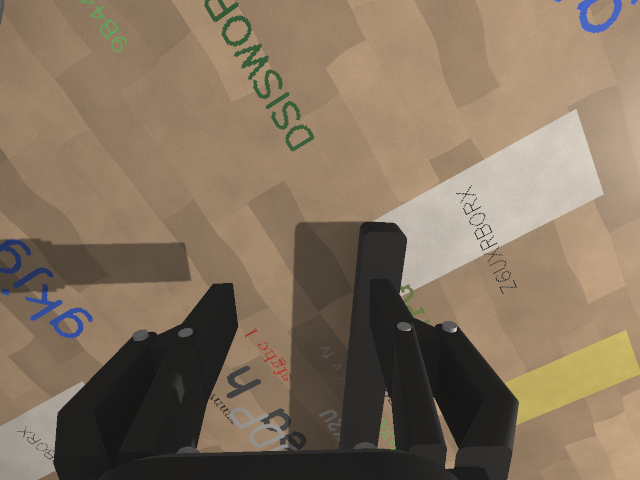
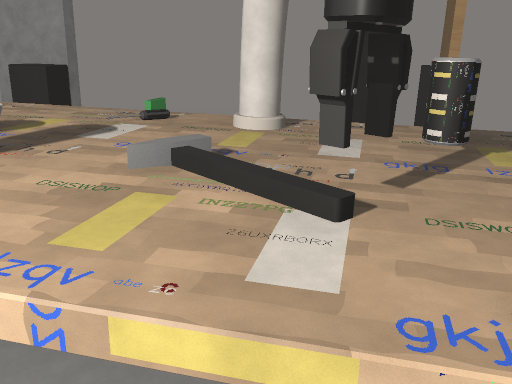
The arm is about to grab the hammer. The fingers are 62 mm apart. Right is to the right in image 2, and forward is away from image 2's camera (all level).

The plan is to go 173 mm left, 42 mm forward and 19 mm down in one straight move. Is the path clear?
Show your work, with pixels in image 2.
Path of the gripper's tip: (357, 140) to (163, 146)
Height above the table: 55 mm to 36 mm
Nothing is in the way.
Answer: Yes
